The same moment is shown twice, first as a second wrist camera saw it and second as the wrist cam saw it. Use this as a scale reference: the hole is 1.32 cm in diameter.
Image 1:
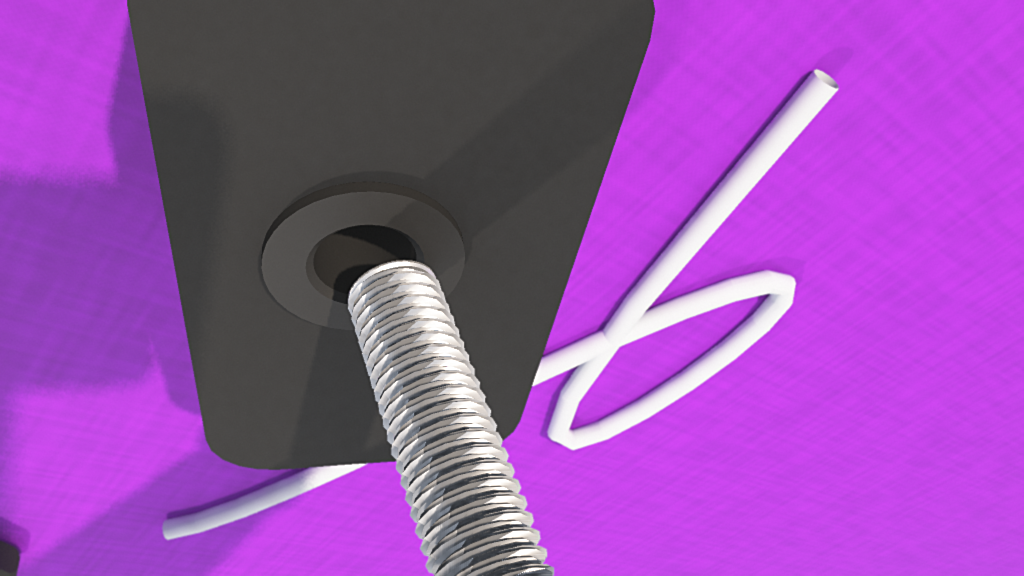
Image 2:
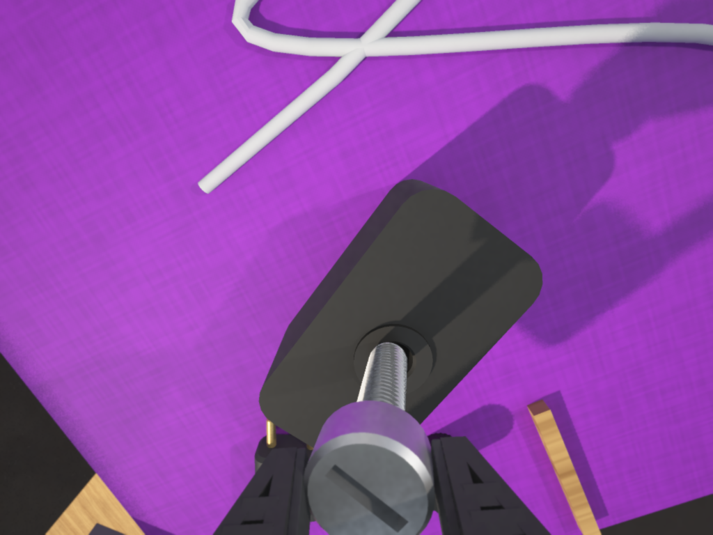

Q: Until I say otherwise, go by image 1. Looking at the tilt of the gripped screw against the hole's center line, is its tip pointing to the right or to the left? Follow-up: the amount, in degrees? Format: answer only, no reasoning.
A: left, 10 degrees
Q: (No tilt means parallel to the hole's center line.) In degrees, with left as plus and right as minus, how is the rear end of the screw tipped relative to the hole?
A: -10°
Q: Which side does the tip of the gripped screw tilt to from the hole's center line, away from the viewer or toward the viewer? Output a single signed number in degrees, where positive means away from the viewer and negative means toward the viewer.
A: -2
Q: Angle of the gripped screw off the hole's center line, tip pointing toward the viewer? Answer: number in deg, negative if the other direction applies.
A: 2
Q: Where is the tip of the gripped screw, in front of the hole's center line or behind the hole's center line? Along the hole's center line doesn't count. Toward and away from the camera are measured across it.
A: behind
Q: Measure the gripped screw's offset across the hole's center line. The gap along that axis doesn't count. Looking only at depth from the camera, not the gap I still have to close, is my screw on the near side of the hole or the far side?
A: It's on the far side.
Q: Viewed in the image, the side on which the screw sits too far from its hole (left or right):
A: Right
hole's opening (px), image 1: (366,267)
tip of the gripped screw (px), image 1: (392,290)
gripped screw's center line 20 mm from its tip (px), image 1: (437,420)
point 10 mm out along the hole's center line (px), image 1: (371,327)
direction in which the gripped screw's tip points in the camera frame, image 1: [-0.34, -0.73, 0.59]
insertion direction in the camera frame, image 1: [-0.18, -0.74, 0.65]
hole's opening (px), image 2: (393,362)
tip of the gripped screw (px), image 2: (388,359)
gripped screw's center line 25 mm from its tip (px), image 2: (382,399)
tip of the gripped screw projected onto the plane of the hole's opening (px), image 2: (387,354)
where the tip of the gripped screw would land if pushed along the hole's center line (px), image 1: (390,272)
